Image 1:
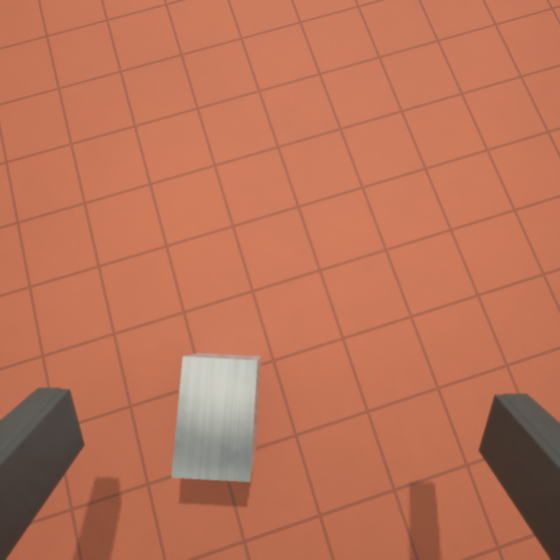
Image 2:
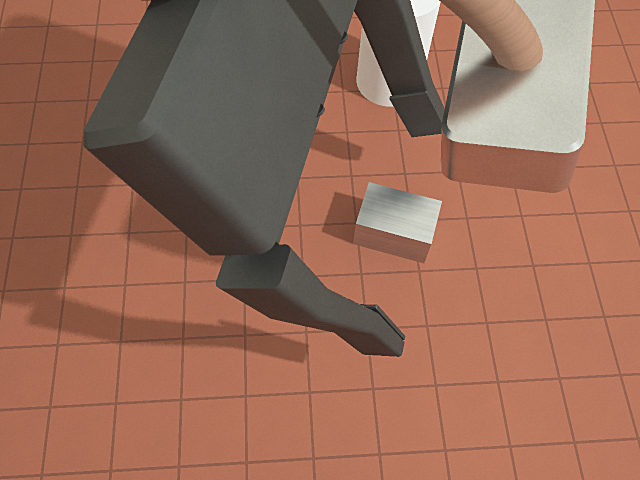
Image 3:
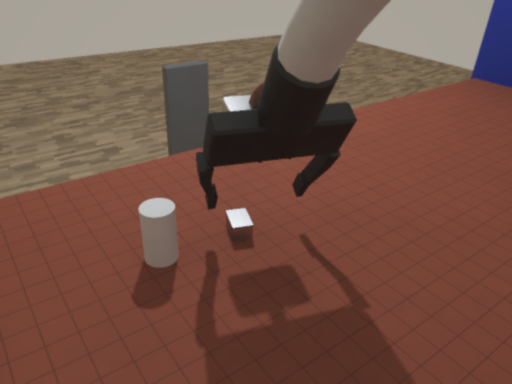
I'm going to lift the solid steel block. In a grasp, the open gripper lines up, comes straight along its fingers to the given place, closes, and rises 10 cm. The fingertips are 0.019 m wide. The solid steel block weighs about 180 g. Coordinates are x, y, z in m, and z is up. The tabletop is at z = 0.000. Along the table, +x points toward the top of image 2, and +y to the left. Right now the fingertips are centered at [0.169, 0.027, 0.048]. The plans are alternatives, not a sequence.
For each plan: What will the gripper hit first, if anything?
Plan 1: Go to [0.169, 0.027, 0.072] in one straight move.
Nothing
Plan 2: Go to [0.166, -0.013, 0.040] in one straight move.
Nothing
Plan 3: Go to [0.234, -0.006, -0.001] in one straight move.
The cylinder
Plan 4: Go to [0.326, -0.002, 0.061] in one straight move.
The cylinder
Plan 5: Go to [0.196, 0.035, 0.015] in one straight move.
Nothing
